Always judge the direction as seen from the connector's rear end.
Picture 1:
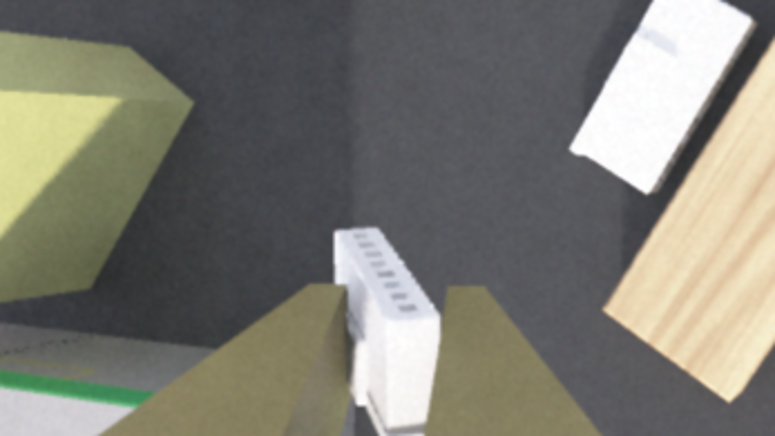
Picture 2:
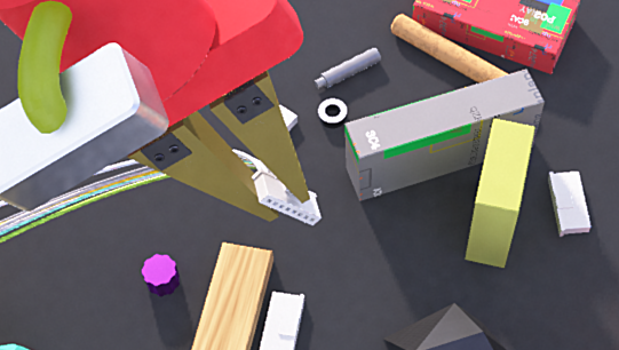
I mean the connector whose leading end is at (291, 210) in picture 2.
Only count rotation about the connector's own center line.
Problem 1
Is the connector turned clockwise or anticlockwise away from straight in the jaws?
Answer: clockwise
